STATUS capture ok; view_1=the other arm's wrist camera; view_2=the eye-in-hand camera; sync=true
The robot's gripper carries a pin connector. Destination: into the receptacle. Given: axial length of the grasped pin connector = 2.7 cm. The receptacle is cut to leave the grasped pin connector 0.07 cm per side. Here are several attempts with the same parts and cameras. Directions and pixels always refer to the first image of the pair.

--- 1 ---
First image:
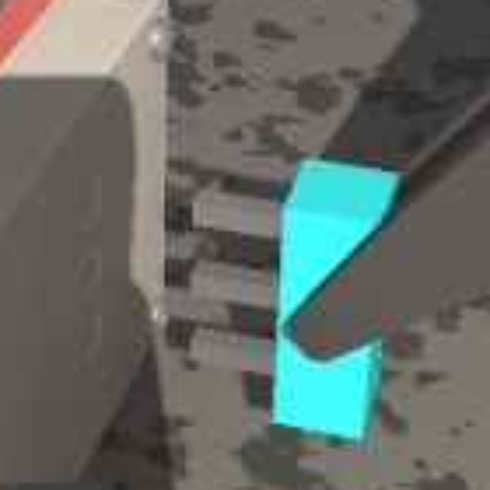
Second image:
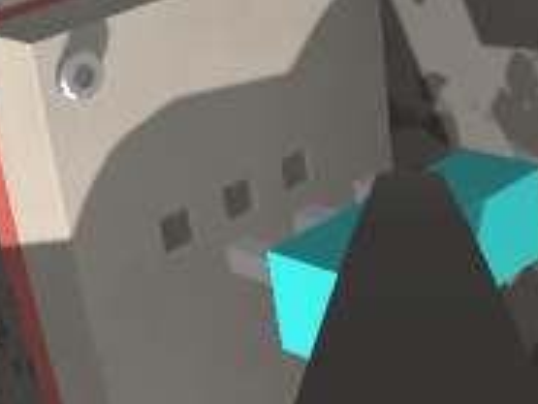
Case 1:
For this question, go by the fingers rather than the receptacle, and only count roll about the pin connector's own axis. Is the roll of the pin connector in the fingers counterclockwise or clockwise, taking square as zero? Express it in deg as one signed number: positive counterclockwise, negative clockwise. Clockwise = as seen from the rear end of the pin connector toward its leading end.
0
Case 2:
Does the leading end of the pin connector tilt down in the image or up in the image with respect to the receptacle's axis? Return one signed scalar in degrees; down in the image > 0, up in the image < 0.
3
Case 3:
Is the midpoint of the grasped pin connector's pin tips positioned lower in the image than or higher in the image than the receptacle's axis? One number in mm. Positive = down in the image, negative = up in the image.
-2.3
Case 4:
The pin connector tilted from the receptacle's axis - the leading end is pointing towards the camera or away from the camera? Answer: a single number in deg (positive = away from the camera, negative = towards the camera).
-1
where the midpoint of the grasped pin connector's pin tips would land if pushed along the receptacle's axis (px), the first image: (97, 256)
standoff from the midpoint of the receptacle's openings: 14.7 mm

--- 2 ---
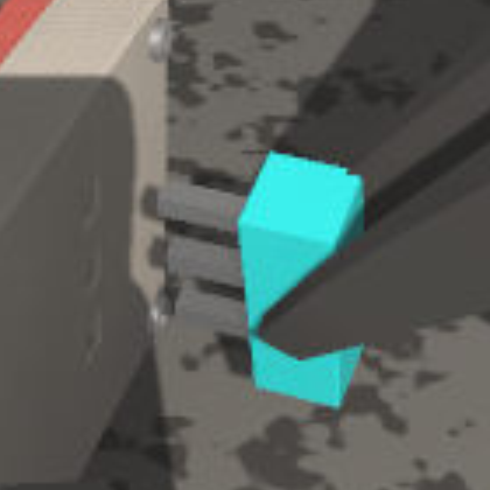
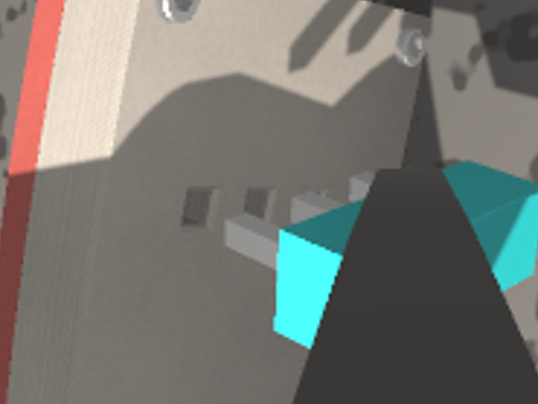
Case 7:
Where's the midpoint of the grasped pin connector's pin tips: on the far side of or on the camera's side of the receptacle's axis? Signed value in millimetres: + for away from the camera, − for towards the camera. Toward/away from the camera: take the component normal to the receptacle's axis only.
-0.1
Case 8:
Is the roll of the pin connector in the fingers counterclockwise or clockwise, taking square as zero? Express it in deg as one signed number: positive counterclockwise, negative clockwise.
-7
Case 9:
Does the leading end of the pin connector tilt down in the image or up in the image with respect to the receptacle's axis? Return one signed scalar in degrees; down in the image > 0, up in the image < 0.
-1
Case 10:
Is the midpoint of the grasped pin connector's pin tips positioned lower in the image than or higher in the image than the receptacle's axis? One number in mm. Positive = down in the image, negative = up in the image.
-5.0
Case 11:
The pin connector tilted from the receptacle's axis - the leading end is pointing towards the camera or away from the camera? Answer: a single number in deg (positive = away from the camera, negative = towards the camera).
3
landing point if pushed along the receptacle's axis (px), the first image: (100, 237)
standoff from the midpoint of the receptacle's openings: 10.7 mm

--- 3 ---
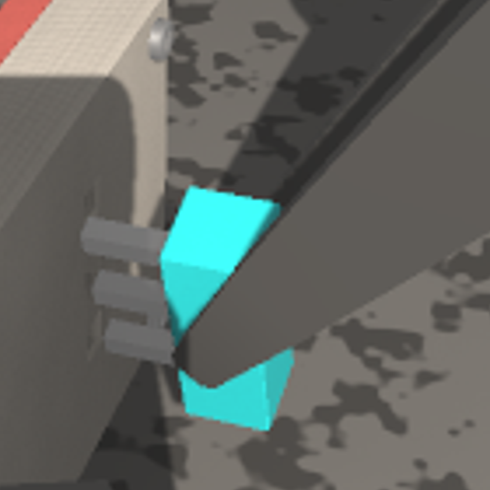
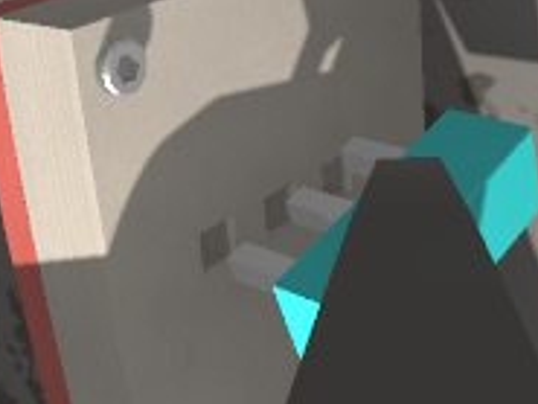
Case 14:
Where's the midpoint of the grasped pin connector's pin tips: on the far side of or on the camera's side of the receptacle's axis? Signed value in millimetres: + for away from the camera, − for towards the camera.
1.7
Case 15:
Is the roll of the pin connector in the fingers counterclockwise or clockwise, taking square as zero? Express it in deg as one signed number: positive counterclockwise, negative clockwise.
16
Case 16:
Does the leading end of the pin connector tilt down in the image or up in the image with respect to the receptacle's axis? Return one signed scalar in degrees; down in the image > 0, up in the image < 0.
1
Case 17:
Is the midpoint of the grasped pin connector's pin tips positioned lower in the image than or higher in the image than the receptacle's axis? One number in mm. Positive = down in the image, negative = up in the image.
1.9
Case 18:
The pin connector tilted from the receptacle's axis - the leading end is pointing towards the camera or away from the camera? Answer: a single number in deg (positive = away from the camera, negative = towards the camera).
2
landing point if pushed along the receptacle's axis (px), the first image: (94, 285)
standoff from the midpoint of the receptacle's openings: 0.6 mm
